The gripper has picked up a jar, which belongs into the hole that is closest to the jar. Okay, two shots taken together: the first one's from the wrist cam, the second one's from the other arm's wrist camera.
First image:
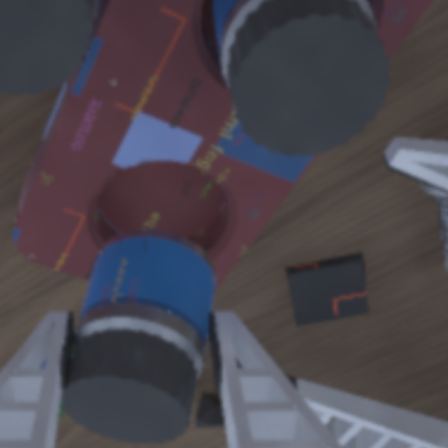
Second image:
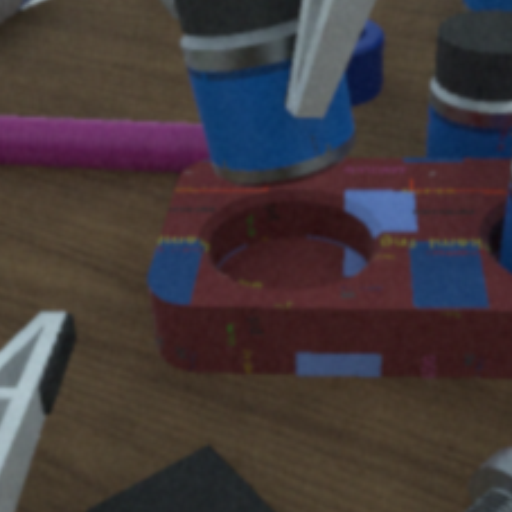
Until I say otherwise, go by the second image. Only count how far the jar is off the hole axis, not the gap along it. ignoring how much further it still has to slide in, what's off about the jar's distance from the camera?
it's too far

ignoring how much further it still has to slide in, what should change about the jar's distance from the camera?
make it closer

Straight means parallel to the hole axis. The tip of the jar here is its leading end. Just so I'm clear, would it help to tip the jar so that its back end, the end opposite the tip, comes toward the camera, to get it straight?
Yes

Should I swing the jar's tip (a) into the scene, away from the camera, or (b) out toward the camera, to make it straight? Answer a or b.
a

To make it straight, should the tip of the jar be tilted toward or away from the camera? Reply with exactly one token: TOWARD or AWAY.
AWAY

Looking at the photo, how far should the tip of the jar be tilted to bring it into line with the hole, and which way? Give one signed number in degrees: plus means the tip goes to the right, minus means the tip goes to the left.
-10°
